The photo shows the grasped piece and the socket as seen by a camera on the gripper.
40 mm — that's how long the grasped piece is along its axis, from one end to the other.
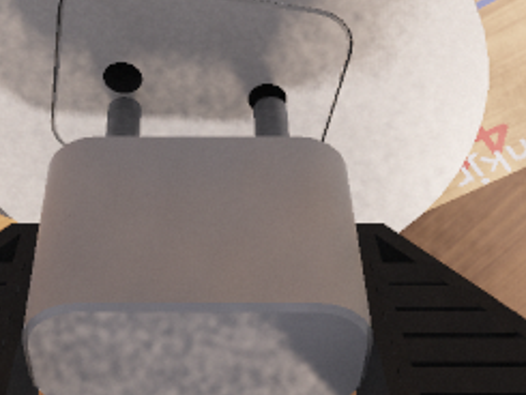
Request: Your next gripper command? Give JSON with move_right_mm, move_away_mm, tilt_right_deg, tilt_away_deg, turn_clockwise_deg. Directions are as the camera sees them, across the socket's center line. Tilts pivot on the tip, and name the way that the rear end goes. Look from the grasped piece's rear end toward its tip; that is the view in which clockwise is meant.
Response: {"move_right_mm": -0.4, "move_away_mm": -2.5, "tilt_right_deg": -3, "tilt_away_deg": -1, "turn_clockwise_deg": 8}
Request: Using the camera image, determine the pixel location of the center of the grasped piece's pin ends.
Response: [197, 107]
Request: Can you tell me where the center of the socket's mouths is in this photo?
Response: [195, 88]
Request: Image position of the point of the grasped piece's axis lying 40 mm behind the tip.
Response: [197, 360]
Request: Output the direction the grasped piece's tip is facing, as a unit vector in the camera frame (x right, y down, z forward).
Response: [0.00, -0.70, 0.72]
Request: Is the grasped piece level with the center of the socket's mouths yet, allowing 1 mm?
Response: Yes
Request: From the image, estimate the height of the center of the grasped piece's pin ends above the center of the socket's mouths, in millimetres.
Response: 0.7 mm
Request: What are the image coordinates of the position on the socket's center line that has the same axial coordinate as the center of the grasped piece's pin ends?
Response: [195, 91]
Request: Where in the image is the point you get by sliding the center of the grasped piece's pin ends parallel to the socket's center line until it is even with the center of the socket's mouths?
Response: [197, 103]
